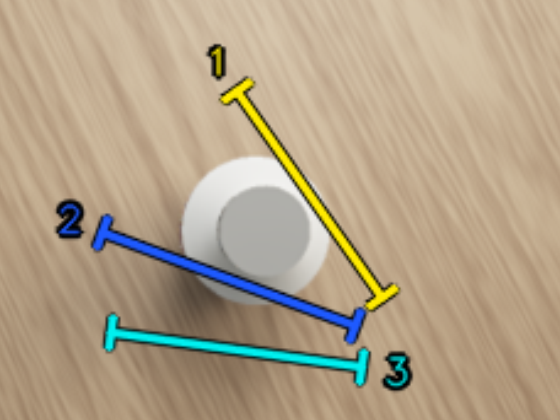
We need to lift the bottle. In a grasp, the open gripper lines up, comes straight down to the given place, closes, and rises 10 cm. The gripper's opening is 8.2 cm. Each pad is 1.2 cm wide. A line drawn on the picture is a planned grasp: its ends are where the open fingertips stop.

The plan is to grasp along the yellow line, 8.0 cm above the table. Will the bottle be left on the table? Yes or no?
Yes
